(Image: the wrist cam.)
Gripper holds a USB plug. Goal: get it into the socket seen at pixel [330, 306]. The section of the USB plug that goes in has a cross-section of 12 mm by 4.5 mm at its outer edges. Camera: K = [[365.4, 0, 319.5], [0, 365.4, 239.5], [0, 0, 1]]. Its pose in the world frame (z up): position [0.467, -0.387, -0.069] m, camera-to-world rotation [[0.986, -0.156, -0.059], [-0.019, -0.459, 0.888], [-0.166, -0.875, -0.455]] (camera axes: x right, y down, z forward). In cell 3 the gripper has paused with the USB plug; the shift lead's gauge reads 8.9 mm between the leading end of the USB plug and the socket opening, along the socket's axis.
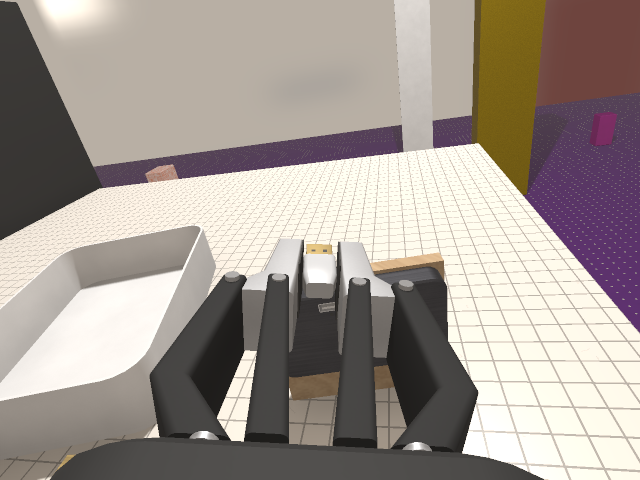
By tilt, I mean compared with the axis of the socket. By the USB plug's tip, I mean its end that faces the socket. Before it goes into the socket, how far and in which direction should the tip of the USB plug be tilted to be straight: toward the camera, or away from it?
5.4° away from the camera

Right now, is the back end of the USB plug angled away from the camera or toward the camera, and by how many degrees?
Away from the camera, 5.4 degrees

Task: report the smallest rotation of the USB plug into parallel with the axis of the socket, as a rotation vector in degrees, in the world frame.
[-5, 0, 1]

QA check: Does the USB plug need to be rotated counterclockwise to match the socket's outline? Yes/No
Yes

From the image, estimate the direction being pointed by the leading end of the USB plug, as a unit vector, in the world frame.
[0.02, 1.00, 0.09]

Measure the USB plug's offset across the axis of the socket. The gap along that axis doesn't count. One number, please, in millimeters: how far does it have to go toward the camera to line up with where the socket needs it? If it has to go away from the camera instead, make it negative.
-42 mm

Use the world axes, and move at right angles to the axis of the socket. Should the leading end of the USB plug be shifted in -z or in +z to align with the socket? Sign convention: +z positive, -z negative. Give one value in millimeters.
-42

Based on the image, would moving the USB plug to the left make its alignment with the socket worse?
Yes

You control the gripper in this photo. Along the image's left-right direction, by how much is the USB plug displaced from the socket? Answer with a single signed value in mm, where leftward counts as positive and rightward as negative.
+4 mm

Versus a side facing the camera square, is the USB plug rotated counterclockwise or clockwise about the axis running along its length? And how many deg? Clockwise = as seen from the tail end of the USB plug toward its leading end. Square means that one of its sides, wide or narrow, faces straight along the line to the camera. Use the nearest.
Clockwise, 3.0°

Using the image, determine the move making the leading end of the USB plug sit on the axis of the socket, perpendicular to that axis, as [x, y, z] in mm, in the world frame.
[-0.6, 0.0, -42.4]
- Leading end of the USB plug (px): (319, 247)
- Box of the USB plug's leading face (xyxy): [306, 243, 331, 252]
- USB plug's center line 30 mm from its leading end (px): (319, 288)
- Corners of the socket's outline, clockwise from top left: (318, 305), (340, 301), (342, 308), (320, 311)
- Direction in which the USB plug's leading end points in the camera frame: [-0.01, -0.54, 0.84]
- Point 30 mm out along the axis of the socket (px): (333, 345)
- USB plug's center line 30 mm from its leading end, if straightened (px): (320, 283)
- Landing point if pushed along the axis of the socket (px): (318, 239)
